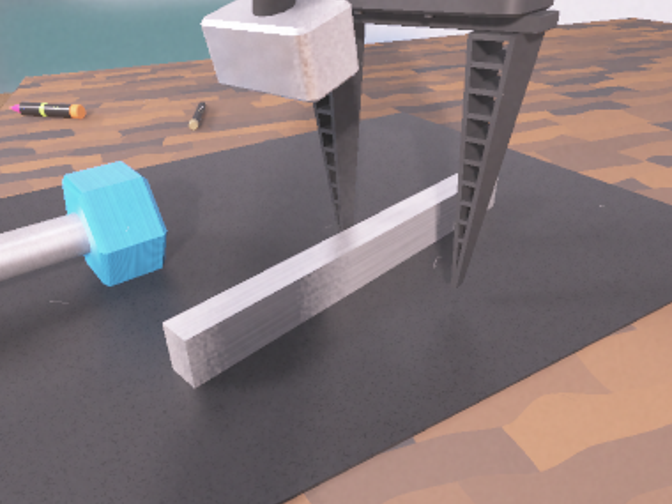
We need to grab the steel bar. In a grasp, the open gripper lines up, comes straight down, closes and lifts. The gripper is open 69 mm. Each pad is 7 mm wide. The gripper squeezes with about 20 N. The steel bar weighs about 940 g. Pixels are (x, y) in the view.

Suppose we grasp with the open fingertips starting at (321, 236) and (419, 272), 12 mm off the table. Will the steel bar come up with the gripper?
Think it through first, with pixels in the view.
Way in: clear.
The fingers overlap it by 15 mm from their tips.
Width at the pads: 18 mm
Once gripped, the pads press on it about 5° from head-on.
Weight: about 940 g
Center of mass: (367, 250), 1 mm horizontally from the middle of where it's gripped
The pads can hold that.
Answer: Yes.
